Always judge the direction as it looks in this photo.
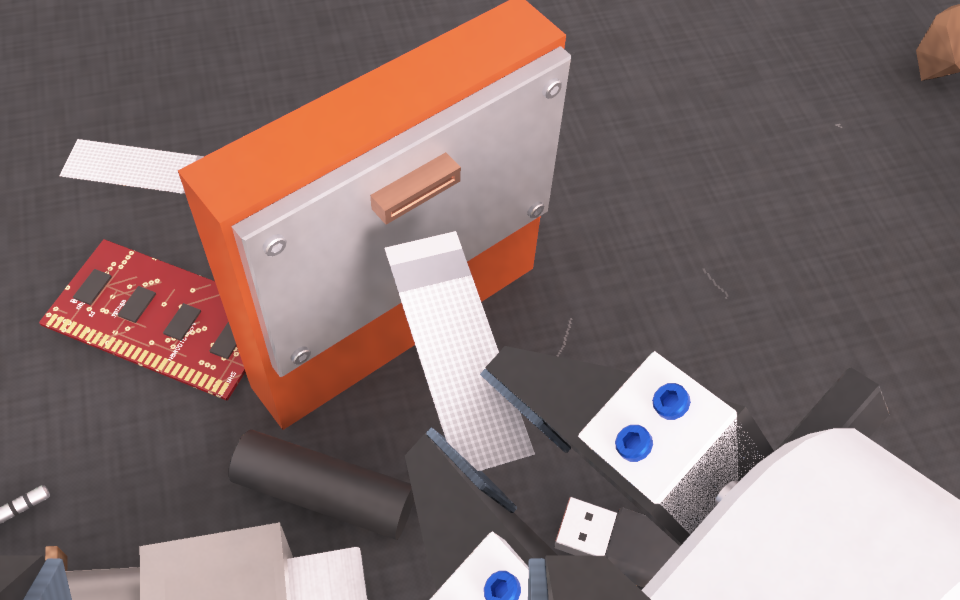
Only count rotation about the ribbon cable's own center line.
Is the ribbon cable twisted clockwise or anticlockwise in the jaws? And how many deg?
22° clockwise

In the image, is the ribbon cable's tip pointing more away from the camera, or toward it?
away
